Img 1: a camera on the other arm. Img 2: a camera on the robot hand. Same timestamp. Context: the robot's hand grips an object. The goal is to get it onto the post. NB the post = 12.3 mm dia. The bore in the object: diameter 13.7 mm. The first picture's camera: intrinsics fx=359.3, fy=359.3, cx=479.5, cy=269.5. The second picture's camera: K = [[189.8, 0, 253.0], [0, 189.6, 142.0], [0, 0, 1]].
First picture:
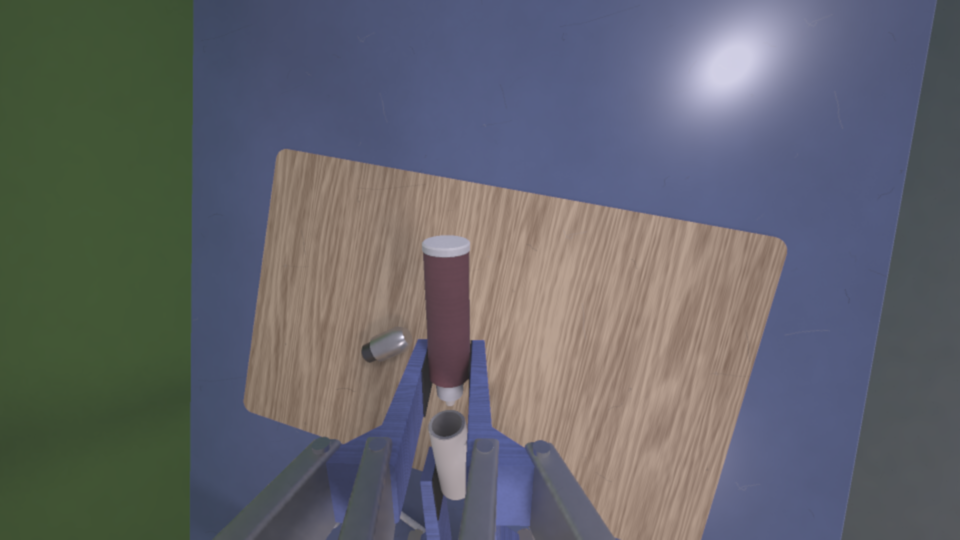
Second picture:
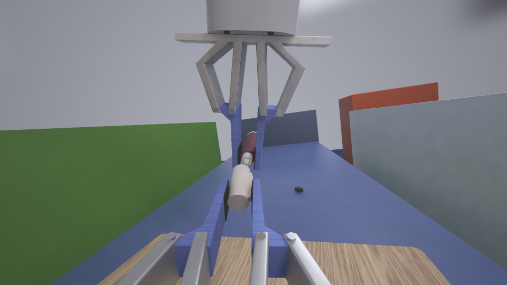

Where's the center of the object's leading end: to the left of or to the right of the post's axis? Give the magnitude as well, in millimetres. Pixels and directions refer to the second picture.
left, 1.6 mm
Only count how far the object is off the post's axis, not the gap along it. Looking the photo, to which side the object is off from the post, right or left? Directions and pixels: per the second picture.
Left
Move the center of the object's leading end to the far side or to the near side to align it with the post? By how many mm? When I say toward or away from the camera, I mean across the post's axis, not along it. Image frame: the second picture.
near side, 1.4 mm
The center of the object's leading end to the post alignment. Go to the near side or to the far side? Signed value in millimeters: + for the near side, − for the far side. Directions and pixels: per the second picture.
1.4
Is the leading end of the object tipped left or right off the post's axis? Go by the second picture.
left
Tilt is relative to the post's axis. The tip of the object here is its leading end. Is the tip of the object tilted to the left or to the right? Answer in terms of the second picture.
The tip is tilted to the left.
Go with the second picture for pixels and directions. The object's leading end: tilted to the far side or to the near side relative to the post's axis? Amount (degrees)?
near side, 2 degrees
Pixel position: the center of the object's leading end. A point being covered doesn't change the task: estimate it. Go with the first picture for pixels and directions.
[446, 423]
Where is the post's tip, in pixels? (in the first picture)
[450, 403]
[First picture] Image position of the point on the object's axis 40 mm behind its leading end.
[457, 482]
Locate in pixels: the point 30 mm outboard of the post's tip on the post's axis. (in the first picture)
[451, 455]
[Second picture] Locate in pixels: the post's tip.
[245, 164]
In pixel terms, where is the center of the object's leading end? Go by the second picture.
[241, 171]
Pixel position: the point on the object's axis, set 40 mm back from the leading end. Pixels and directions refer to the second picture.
[238, 202]
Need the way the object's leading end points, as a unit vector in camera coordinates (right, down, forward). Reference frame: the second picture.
[0.01, -0.46, 0.89]
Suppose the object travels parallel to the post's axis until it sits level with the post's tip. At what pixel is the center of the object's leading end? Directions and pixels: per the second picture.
[243, 164]
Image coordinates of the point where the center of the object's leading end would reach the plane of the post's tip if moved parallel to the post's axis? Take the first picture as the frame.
[446, 401]
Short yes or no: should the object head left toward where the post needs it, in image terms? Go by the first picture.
No
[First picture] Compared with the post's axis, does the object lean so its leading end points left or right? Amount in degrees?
left, 6 degrees
